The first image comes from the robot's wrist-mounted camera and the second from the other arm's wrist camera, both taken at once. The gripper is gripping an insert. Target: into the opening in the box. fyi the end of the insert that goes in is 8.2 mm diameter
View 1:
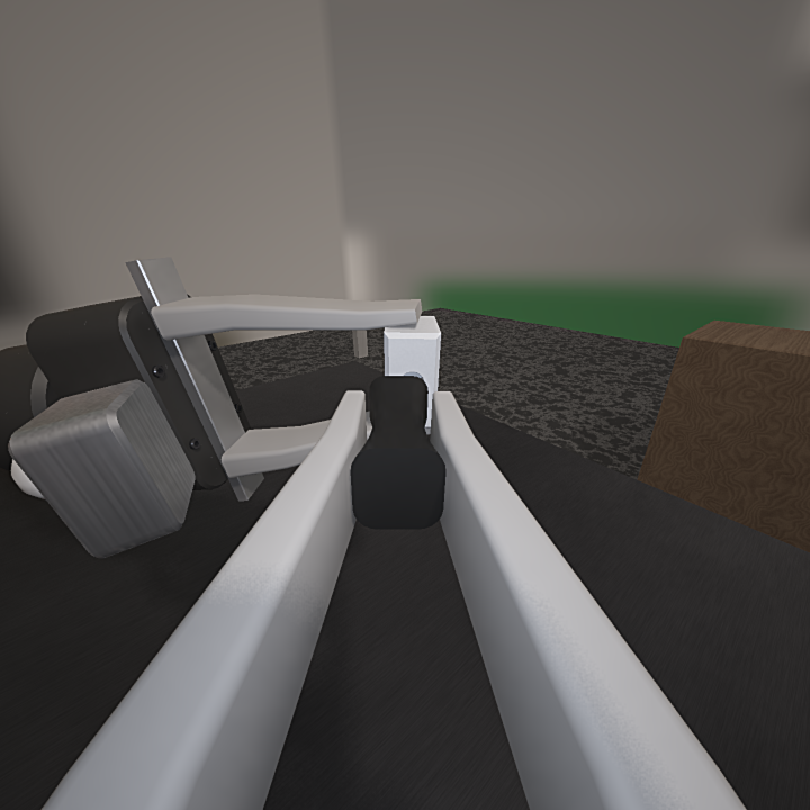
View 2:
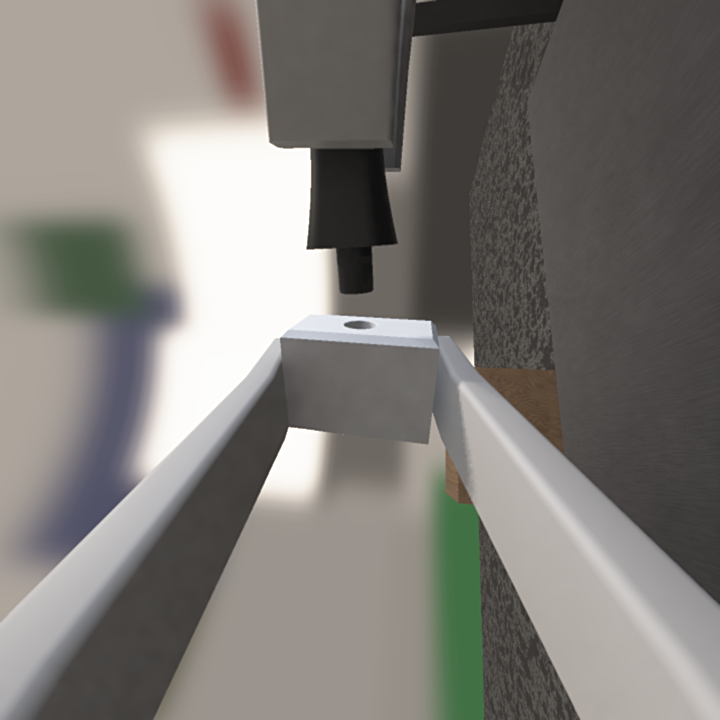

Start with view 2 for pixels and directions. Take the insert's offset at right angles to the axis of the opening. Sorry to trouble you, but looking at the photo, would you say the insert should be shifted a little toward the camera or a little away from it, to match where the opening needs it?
away
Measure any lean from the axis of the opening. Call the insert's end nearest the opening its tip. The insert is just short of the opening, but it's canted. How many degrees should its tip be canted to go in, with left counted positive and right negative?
+4°
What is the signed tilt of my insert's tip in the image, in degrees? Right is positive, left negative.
4°
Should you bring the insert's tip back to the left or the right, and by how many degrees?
The left, 4°
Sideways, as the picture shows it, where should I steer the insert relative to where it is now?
Further right
